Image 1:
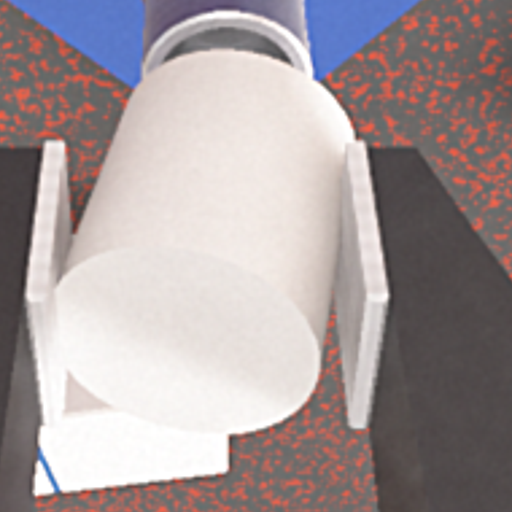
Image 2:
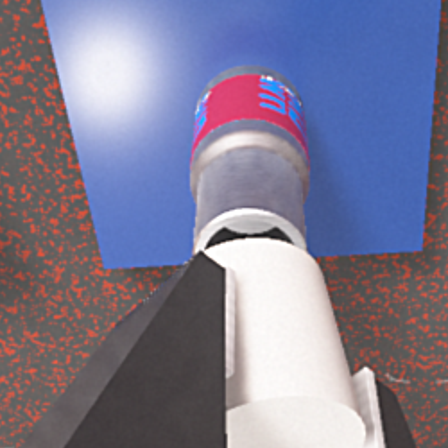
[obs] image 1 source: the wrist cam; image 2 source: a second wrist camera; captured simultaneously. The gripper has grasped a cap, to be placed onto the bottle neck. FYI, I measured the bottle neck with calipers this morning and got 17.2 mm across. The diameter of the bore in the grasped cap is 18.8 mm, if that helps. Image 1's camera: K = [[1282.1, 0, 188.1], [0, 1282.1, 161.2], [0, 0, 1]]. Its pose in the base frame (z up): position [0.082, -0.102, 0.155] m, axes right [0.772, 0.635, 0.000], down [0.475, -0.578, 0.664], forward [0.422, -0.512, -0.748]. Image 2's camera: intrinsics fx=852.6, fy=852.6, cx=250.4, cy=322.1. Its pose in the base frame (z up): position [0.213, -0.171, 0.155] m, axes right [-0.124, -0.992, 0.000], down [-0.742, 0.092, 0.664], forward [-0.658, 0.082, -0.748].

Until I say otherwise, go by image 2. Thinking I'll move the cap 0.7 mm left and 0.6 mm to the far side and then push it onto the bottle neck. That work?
Not yet. That move goes the wrong way. Swing the cap's back end 8° left and 8° to the near side, pivoting on its leading end. Move the cap 0.7 mm right and 0.6 mm to the far side. Then guide it straight on.
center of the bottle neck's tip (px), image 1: [226, 84]
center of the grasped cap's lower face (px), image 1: [237, 143]
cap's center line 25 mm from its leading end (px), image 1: [183, 339]
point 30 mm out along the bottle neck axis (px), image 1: [234, 306]
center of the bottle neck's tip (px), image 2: [250, 258]
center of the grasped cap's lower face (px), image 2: [245, 294]
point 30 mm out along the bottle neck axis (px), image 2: [249, 406]
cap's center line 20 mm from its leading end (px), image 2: [267, 411]
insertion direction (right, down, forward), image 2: [0.00, -0.66, 0.75]
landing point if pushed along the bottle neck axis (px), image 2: [245, 255]
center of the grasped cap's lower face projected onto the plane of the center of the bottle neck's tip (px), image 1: [235, 84]
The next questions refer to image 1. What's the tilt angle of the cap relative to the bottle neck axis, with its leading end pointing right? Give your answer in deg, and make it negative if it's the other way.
12
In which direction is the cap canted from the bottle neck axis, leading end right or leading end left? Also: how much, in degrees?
right, 12°
